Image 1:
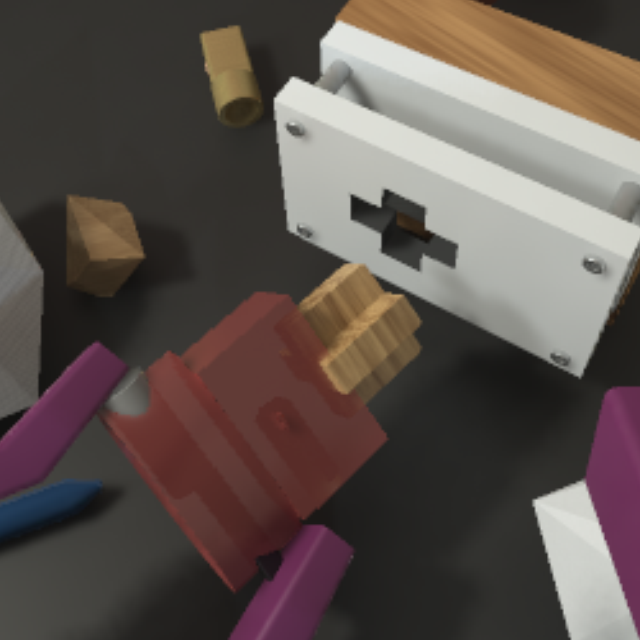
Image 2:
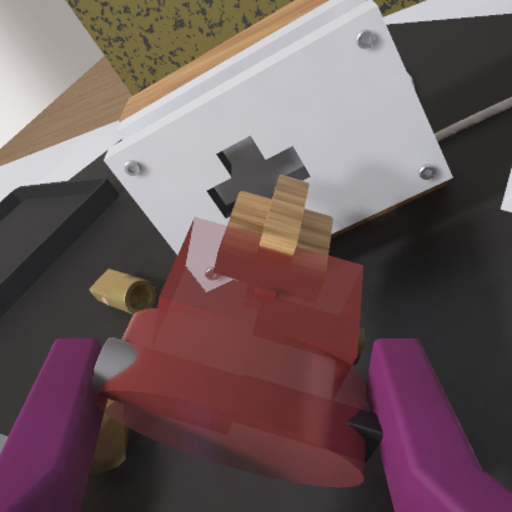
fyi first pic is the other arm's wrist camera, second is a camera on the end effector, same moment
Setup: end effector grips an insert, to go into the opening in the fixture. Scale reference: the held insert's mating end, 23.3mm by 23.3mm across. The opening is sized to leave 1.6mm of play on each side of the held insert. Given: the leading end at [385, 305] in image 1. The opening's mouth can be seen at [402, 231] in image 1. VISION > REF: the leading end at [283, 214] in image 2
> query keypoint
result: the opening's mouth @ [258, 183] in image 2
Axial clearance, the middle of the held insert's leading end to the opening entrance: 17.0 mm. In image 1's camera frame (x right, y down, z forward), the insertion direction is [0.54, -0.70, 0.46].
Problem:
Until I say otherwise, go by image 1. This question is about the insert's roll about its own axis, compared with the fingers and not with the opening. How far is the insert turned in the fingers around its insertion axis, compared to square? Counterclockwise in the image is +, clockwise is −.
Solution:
-11°
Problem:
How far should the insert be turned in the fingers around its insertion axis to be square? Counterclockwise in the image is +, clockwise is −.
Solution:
11°
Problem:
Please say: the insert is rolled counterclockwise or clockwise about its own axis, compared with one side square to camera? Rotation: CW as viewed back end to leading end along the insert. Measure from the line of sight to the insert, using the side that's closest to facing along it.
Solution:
Clockwise
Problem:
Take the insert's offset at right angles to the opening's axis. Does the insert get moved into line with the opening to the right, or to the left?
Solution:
left
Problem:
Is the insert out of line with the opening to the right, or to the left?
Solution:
right
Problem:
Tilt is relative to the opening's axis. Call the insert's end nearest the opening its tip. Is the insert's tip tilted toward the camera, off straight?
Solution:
Yes.
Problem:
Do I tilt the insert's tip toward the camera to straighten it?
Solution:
No.
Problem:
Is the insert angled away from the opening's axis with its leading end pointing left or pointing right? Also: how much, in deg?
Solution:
Right, 14°
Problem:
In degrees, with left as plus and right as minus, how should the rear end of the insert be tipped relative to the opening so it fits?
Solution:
-14°
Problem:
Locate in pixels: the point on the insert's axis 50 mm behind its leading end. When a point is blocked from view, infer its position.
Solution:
[209, 465]
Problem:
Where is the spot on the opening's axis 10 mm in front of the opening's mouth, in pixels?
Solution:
[380, 264]
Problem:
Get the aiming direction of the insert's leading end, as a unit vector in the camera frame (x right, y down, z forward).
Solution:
[0.73, -0.58, 0.36]
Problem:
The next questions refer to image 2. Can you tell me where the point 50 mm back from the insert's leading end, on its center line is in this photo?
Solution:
[240, 384]
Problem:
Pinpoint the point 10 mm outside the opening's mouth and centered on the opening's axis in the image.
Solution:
[259, 202]
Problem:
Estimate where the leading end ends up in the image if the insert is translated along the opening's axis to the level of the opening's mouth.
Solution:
[278, 181]
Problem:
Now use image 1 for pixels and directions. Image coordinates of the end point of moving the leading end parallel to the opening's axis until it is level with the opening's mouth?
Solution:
[422, 246]
